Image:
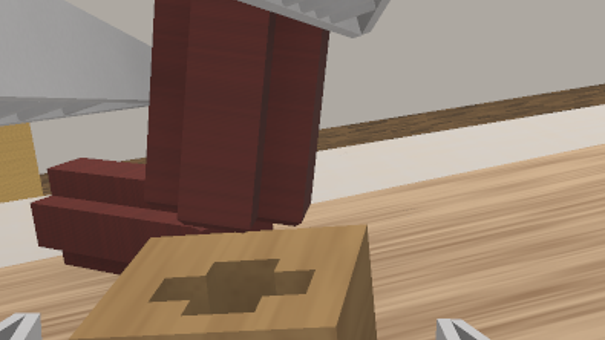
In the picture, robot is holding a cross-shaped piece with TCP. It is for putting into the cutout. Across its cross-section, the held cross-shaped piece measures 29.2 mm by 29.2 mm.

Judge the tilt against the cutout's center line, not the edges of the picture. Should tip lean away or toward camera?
toward
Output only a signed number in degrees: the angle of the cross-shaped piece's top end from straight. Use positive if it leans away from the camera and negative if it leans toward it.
-2
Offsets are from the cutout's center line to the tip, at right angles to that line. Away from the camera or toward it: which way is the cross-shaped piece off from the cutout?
away
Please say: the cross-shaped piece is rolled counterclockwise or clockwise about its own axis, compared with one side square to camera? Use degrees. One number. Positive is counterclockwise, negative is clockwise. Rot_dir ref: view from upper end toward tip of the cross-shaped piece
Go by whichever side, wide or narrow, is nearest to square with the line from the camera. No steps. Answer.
-10
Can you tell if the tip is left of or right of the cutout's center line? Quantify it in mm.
right, 1.1 mm
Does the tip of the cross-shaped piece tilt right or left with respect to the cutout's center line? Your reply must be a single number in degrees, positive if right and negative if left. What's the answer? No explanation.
-12
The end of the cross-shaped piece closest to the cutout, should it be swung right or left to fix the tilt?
It should be swung right.
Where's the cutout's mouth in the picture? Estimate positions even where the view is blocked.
x=232, y=285
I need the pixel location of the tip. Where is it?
x=228, y=208
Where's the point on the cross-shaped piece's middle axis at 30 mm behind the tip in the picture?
x=241, y=45
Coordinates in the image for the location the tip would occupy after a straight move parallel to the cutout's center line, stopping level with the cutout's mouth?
x=237, y=275
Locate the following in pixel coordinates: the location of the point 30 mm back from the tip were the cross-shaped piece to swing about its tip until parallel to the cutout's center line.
x=207, y=44
